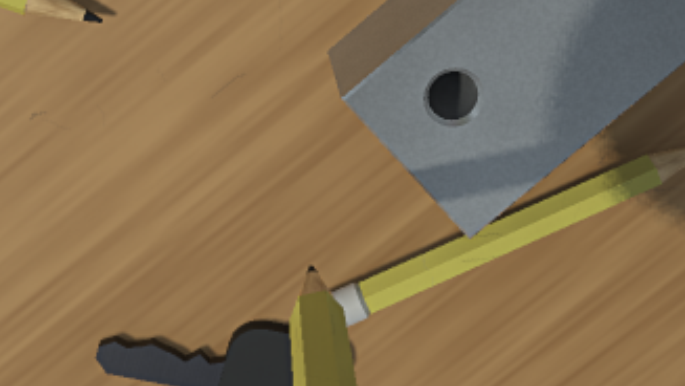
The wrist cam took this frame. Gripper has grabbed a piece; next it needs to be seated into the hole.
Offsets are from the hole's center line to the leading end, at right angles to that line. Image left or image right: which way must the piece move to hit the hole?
Image right

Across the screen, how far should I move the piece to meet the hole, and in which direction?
30.2 mm to the right

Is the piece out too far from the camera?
Yes

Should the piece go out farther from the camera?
No

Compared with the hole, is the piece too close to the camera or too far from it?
Too far
